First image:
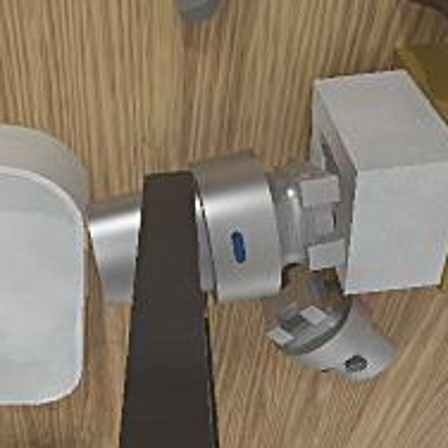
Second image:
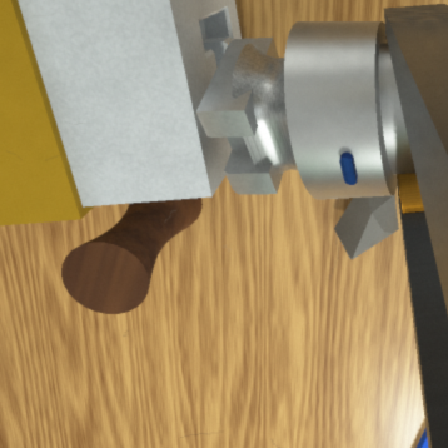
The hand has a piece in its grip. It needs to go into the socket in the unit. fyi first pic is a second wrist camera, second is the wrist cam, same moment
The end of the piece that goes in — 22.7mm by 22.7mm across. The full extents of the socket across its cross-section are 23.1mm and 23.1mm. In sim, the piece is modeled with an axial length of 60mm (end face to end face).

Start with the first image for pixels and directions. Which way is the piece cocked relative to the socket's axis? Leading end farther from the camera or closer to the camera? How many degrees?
7° farther
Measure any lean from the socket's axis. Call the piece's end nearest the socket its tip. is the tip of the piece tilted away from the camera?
yes
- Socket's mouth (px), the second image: (224, 65)
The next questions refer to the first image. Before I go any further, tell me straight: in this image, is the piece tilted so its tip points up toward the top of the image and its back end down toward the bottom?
Yes
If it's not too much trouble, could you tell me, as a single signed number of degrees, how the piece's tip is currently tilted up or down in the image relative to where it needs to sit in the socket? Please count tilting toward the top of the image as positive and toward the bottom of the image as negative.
+5°
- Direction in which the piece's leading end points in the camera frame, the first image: [0.98, -0.20, 0.09]
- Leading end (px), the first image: (325, 208)
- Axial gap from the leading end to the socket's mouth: 5.4 mm
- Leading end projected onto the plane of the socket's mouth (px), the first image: (346, 206)
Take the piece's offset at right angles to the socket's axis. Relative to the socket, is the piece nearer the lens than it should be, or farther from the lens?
Nearer
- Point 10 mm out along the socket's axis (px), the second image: (266, 62)
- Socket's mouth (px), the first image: (326, 180)
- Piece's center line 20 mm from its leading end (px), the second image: (325, 114)
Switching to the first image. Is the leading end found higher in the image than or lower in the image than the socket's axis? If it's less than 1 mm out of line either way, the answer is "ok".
Lower
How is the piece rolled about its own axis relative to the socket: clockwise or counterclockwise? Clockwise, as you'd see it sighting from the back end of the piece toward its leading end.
Counterclockwise
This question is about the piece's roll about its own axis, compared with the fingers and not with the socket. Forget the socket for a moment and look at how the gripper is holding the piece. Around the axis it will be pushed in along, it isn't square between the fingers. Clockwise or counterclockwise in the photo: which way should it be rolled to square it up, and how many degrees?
clockwise, 24 degrees
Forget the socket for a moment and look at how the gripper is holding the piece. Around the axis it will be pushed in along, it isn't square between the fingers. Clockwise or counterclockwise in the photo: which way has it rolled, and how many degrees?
counterclockwise, 24 degrees
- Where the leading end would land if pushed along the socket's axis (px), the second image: (205, 119)
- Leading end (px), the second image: (231, 117)
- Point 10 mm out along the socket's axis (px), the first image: (292, 183)
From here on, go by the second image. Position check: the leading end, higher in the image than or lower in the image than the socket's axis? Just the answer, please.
Lower
